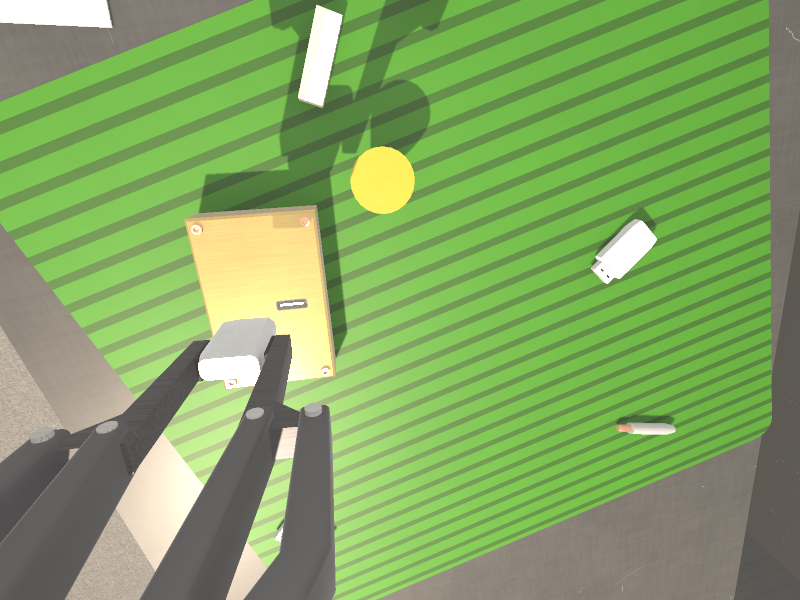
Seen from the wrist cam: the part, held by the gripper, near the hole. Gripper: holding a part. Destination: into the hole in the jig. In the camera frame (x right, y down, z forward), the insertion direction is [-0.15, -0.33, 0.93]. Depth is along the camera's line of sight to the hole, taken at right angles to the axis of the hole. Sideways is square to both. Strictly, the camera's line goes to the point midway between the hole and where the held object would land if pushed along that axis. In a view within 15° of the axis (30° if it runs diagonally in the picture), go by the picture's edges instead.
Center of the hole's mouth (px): [292, 304]
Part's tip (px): [252, 322]
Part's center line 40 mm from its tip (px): [230, 366]
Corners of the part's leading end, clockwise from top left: [233, 319], [270, 316], [271, 326], [235, 329]
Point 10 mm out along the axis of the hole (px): [290, 310]
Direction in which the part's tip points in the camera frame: [-0.15, -0.33, 0.93]
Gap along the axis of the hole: 41 mm
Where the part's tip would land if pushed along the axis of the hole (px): [267, 294]
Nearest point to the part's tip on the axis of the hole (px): [282, 334]
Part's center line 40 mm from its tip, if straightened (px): [230, 366]
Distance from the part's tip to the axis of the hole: 14 mm
